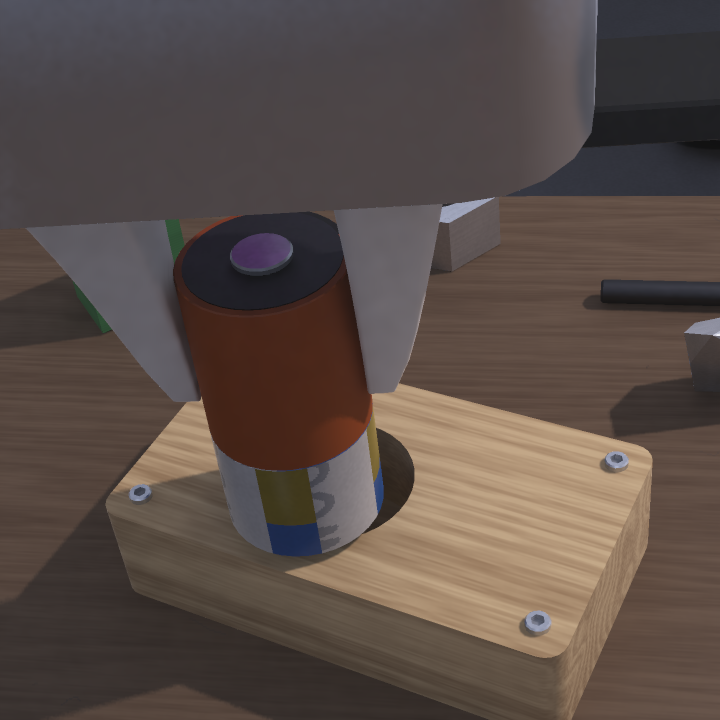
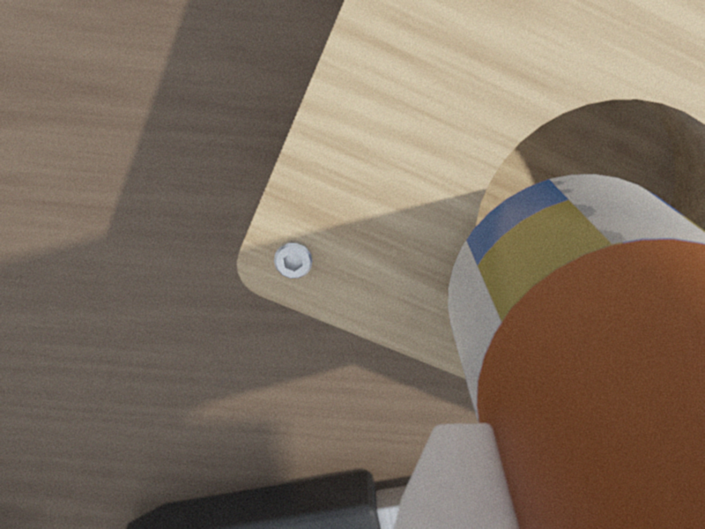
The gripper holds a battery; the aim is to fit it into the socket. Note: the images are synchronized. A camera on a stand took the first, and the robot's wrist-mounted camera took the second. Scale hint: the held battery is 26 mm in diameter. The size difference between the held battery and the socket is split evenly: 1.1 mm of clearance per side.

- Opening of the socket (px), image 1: (332, 478)
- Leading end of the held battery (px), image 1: (306, 498)
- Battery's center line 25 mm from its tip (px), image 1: (286, 387)
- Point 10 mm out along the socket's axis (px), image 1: (325, 436)
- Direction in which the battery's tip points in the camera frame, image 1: [0.10, 0.75, 0.65]
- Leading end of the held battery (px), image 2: (571, 294)
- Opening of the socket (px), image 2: (609, 235)
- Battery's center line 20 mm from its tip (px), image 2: (638, 391)
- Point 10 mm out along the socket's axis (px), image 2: (644, 269)
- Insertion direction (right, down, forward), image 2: [0.00, -0.36, 0.93]
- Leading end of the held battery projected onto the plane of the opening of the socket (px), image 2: (566, 288)
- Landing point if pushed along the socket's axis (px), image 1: (307, 505)
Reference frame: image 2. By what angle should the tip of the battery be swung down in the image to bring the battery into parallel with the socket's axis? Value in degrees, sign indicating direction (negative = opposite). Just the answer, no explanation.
0
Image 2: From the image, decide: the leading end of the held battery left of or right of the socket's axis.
Left
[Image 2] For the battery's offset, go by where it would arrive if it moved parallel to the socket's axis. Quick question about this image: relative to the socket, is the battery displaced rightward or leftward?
It's displaced leftward.
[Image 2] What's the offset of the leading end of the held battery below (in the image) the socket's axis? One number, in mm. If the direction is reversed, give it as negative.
6
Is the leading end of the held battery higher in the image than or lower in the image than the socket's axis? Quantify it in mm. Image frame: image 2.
6 mm lower
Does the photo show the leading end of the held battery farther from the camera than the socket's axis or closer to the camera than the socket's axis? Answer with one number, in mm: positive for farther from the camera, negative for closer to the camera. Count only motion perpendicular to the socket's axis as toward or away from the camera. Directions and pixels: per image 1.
-5
